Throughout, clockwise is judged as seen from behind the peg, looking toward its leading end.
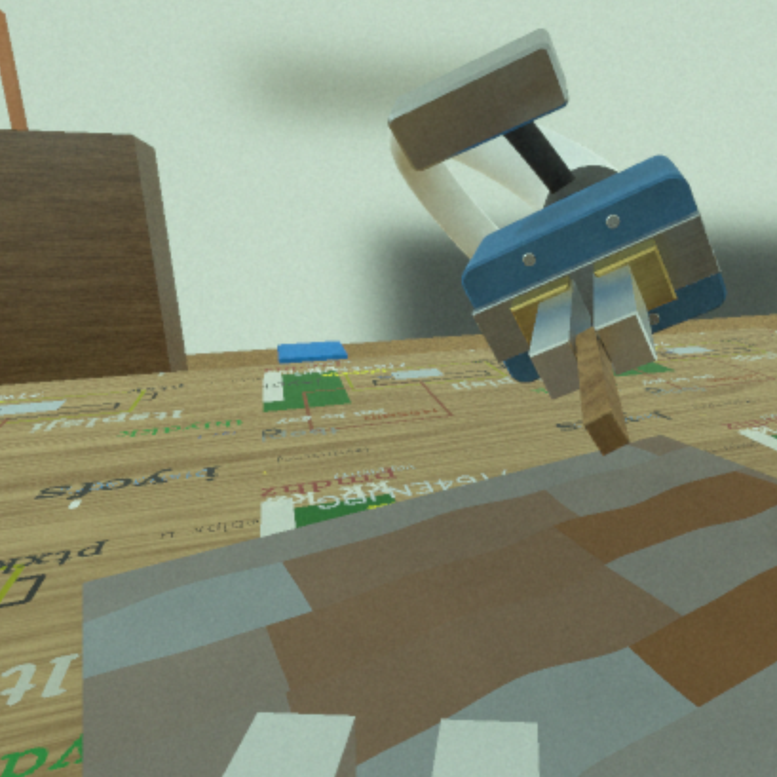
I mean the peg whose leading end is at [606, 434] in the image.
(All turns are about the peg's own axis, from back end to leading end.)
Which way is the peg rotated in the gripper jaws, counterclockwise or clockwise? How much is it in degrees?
clockwise, 6 degrees
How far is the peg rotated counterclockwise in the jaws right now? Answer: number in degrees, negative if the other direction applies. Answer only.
-6
